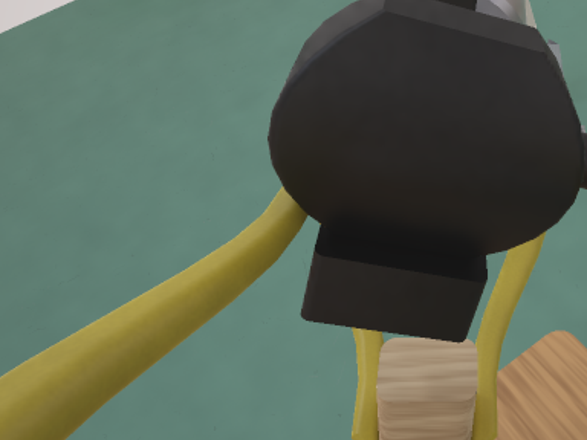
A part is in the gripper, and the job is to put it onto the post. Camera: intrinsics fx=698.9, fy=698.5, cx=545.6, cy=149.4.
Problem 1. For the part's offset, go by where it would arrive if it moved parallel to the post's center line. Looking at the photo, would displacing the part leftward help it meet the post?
No

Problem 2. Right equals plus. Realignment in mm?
8.7 mm

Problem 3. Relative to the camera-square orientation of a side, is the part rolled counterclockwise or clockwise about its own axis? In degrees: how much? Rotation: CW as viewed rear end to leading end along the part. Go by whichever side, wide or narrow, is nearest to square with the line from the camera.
counterclockwise, 7°

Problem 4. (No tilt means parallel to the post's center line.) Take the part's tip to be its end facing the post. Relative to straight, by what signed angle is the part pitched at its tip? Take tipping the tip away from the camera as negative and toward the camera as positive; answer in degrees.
+11°

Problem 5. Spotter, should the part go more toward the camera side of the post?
No

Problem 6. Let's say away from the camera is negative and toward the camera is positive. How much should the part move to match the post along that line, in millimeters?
-0.8 mm

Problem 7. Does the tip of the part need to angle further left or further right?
Further right

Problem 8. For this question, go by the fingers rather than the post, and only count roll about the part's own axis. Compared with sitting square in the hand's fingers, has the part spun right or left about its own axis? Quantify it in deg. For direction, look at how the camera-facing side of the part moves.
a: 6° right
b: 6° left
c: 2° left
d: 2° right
d
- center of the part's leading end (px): (389,288)
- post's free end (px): (428,368)
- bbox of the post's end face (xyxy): [374, 337, 477, 402]
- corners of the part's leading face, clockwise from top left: (319,237), (463,262), (466,345), (298,321)
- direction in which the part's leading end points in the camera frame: [-0.31, 0.84, 0.44]
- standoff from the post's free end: 33.0 mm
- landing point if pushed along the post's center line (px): (391,373)
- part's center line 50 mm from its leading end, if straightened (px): (384,98)
